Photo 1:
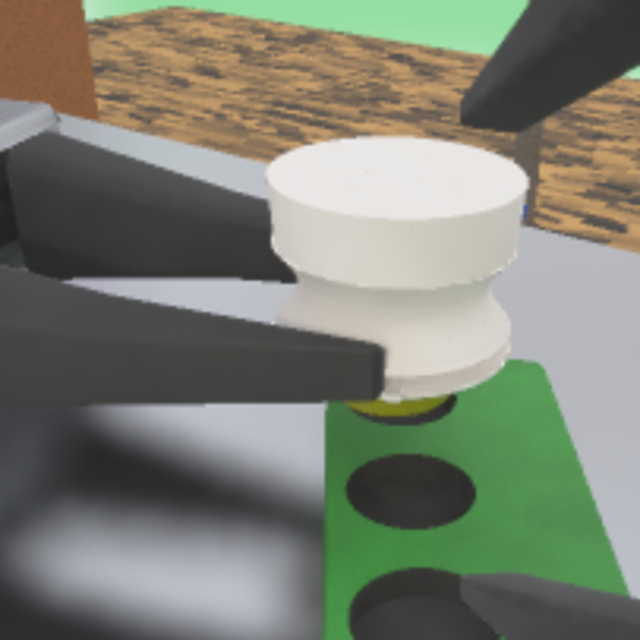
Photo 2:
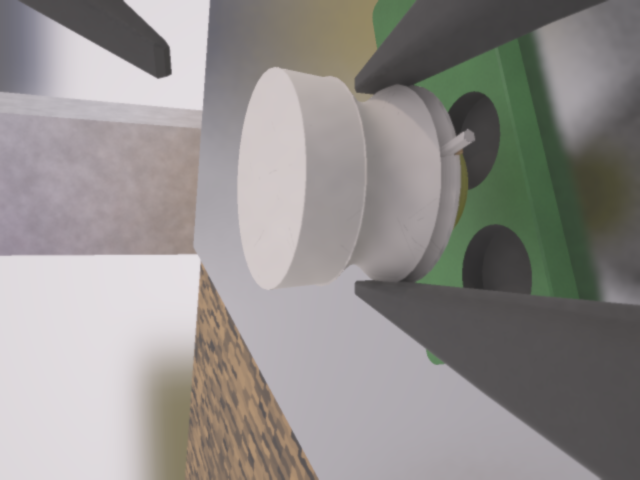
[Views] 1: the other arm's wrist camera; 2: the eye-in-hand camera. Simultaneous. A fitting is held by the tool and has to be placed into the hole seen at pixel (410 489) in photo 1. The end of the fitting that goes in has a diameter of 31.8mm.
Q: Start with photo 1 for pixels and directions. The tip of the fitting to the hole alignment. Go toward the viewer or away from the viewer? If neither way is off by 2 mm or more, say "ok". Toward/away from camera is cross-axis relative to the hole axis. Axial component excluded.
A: toward

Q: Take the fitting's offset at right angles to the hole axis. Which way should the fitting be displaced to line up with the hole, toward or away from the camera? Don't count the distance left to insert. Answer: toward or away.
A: toward

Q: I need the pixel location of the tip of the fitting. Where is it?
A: x=391, y=385

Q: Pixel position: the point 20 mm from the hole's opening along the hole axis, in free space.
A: x=414, y=420

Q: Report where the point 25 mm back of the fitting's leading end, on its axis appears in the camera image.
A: x=393, y=293

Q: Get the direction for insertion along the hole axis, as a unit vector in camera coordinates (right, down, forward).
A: [-0.03, 0.84, 0.55]

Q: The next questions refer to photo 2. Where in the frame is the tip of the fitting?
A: x=436, y=188

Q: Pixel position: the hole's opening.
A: x=467, y=141

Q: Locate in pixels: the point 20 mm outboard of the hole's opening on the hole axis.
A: x=415, y=137

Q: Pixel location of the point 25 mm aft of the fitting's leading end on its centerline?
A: x=362, y=184

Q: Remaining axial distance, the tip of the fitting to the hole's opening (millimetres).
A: 19 mm

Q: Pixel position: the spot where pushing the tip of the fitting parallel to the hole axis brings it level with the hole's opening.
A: x=486, y=190

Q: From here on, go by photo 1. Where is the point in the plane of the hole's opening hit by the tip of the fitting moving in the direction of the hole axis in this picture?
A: x=389, y=447

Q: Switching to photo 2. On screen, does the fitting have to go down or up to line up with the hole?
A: Up

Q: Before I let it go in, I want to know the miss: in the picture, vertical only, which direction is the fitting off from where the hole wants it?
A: Down
